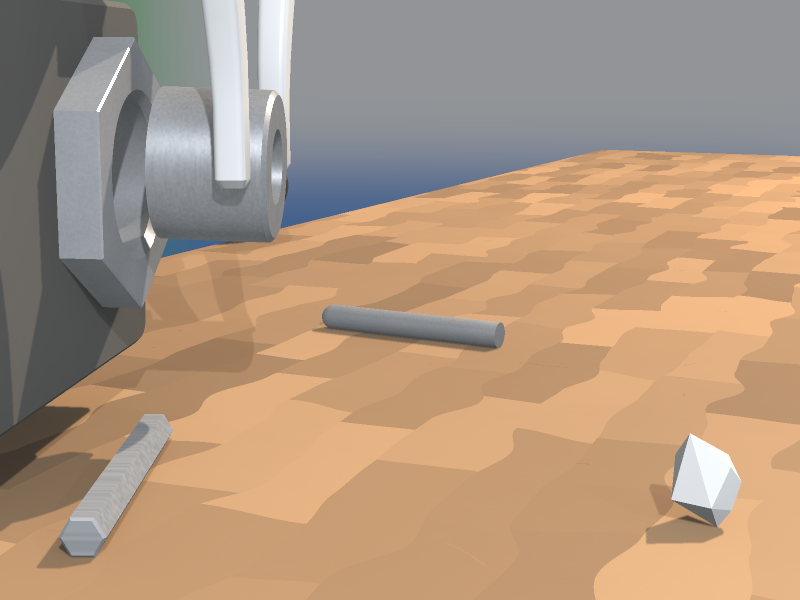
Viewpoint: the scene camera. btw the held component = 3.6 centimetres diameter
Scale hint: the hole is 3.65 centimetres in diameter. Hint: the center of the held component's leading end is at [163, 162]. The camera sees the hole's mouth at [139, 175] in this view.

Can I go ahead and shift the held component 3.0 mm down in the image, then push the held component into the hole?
Not yet. Swing the held component's rear end 3.1° closer to the camera, pivoting on its leading end. Then make that move, and guide it straight in.
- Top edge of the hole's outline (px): [138, 98]
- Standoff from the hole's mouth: 5.9 mm
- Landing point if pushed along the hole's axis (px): [139, 162]
